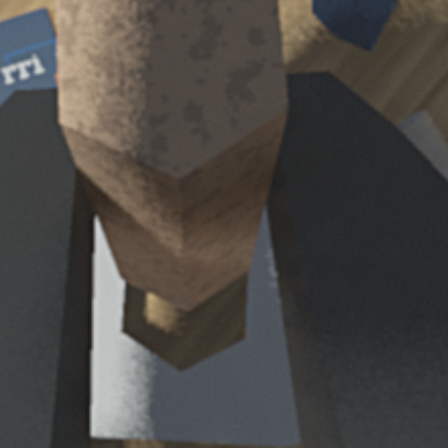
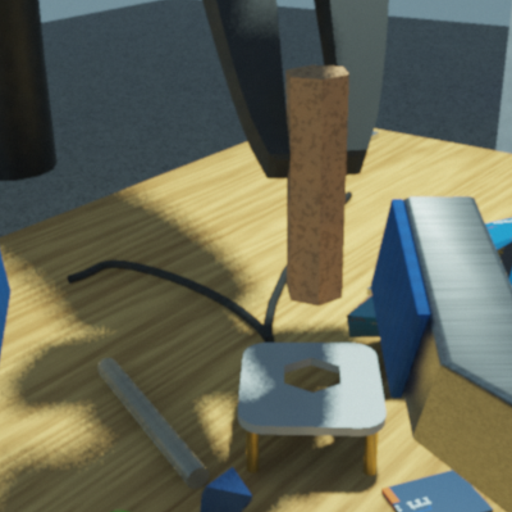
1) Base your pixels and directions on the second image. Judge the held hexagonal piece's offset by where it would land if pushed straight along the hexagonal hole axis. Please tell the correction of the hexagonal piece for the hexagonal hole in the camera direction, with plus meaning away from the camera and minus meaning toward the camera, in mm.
+3.7 mm
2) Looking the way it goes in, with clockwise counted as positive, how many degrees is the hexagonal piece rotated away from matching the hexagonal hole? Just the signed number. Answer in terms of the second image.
-7
